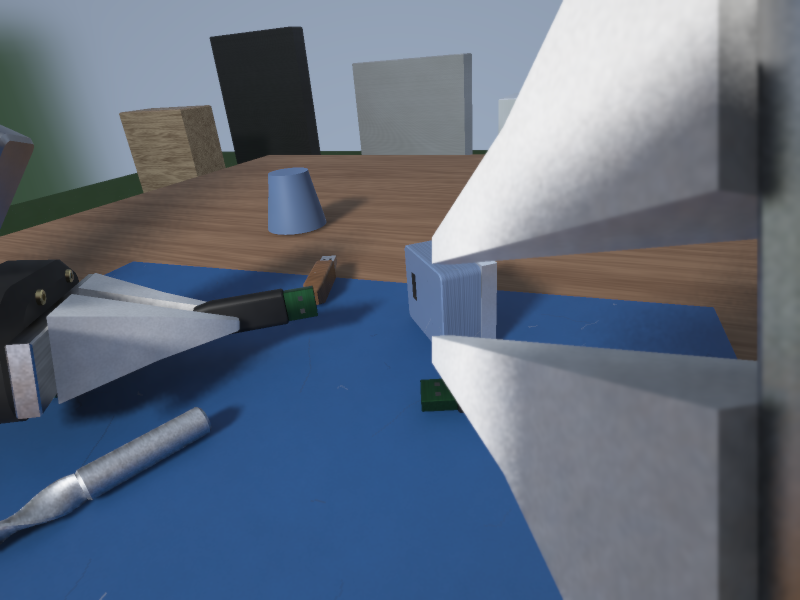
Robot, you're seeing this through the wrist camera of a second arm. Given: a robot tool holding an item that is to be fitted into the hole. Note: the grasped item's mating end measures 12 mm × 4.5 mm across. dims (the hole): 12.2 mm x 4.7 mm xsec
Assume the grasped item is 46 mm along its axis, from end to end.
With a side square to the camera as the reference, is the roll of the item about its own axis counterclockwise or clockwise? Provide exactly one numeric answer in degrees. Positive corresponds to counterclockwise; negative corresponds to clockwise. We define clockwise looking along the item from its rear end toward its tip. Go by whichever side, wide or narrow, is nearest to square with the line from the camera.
-16
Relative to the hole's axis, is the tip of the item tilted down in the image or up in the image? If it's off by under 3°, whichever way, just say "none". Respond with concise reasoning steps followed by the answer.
Tip at (315, 300)
30 mm back along its center line: (240, 314)
If it were straight, that would be at (239, 317)
The difference has a component of 2.9 px up in the image
At about 2.54 px/mm, that's 2.9 / 2.54 = 1.1 mm
Its rear end leans asin(1.1 / 30) = 2° that way, so its tip points down in the image
Answer: none
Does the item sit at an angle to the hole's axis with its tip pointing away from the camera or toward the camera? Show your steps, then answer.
If it were straight, the item would be seen about 84° from end-on
It's seen about 91° from end-on
Its rear end leans 91 - 84 = 7° away from the camera, so its tip points toward the camera
Answer: Toward
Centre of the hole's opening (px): (414, 286)
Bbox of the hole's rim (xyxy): [411, 271, 417, 301]
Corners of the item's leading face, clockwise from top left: (312, 285), (317, 312), (318, 316), (313, 288)
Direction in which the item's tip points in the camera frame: [0.97, -0.18, 0.15]
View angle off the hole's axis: 73°
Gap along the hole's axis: 41.4 mm
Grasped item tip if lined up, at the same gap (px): (317, 307)
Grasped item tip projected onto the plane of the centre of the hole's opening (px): (410, 280)
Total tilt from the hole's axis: 7°
